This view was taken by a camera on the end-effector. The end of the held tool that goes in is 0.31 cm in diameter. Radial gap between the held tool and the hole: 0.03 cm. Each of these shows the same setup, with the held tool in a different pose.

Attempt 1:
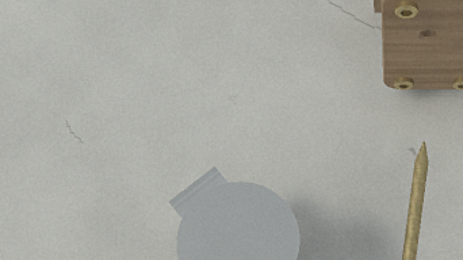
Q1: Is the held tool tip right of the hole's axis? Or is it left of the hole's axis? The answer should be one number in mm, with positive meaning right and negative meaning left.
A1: -1
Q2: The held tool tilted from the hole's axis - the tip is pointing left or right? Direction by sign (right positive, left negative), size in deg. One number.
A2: 8

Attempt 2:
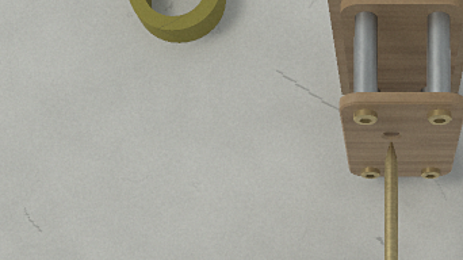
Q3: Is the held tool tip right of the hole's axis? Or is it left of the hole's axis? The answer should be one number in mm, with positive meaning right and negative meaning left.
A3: 0
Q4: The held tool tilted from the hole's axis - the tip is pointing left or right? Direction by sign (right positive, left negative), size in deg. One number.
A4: 0

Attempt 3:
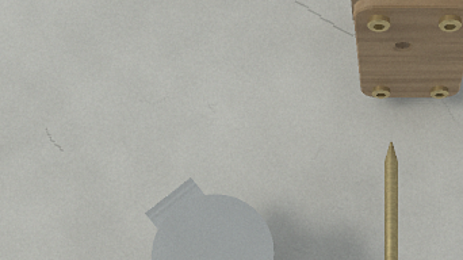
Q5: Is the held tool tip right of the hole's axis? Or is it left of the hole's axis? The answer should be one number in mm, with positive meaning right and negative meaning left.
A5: -3
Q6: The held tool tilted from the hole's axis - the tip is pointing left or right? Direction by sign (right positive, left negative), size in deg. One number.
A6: 0

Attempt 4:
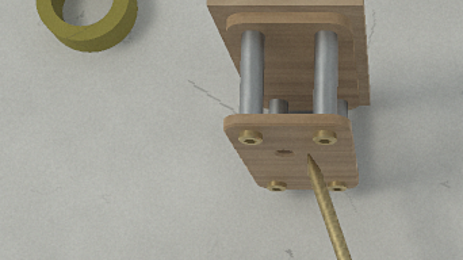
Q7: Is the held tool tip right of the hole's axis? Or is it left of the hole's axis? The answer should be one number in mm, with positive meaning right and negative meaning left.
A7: 5
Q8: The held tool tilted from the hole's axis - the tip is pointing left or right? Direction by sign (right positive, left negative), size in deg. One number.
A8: -19

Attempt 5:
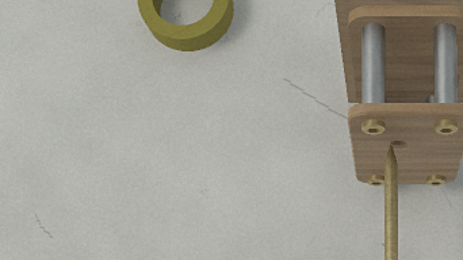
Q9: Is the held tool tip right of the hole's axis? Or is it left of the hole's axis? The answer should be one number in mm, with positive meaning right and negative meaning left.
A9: -2
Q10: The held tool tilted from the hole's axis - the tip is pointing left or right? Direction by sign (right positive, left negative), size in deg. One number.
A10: 0

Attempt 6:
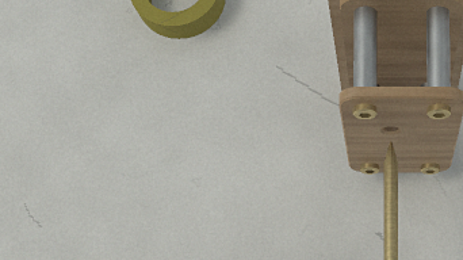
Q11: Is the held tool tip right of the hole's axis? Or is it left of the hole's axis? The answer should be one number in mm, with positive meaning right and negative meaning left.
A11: 0
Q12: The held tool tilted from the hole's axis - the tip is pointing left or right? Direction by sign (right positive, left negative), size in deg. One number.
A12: 0

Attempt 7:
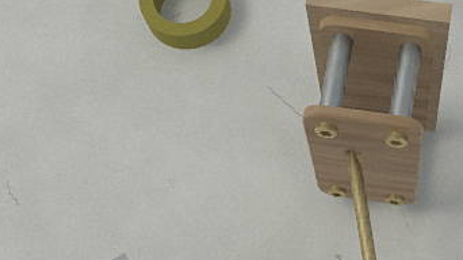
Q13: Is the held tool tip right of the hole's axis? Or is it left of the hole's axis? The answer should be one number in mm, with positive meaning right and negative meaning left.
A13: 0
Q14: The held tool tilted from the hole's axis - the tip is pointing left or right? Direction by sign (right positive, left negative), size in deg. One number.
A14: -17

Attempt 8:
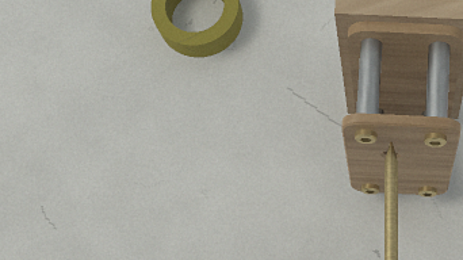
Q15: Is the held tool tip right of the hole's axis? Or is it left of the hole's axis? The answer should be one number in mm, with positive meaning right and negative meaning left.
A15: 0
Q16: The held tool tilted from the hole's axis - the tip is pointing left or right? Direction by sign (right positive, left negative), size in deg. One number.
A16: -3
